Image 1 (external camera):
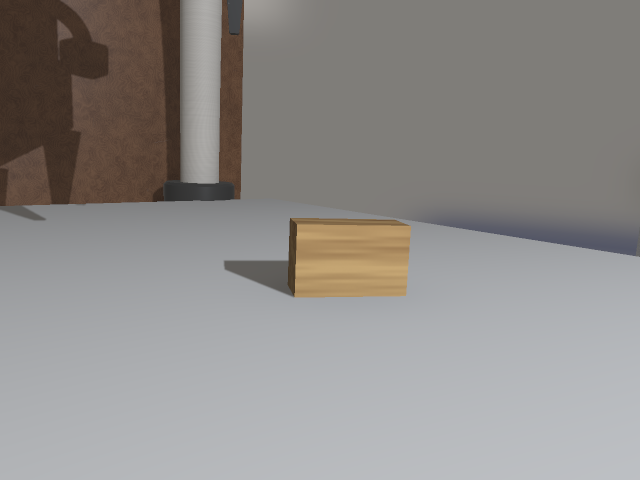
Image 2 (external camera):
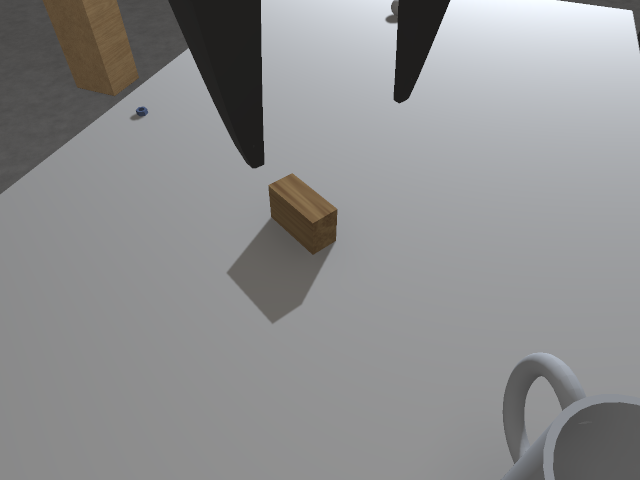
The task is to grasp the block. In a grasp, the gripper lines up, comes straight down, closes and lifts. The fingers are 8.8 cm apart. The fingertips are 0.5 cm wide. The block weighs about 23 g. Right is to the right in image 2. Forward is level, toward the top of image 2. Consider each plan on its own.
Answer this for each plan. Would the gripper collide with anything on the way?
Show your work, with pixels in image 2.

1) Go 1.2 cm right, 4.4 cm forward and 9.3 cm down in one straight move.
Path of the gripper's tip: (334, 129) to (346, 206)
Height above the table: 12.4 cm to 3.1 cm
Nothing is in the way.
Answer: No.

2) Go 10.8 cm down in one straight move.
Path of the gripper's tip: (334, 129) to (329, 267)
Height above the table: 12.4 cm to 1.6 cm
Nothing is in the way.
Answer: No.

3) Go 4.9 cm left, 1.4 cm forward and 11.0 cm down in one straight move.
Path of the gripper's tip: (334, 129) to (259, 253)
Height above the table: 12.4 cm to 1.4 cm
After 10.2 cm, a finger hits the block at (318, 208).
Answer: Yes.

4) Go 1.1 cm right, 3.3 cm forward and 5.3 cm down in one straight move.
Path of the gripper's tip: (334, 129) to (348, 171)
Height above the table: 12.4 cm to 7.1 cm
Nothing is in the way.
Answer: No.
